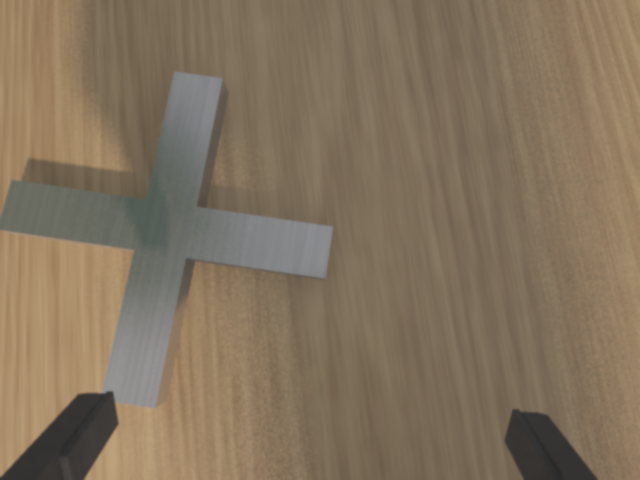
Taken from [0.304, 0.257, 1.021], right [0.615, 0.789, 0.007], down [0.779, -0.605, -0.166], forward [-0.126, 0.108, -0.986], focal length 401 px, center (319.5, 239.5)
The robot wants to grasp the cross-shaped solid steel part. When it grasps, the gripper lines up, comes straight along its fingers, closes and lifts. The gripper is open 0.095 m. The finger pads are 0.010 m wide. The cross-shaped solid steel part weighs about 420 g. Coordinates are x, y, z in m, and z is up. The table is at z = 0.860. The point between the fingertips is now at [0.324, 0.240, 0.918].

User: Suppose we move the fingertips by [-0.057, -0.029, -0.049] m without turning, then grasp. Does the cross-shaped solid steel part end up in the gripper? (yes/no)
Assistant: yes
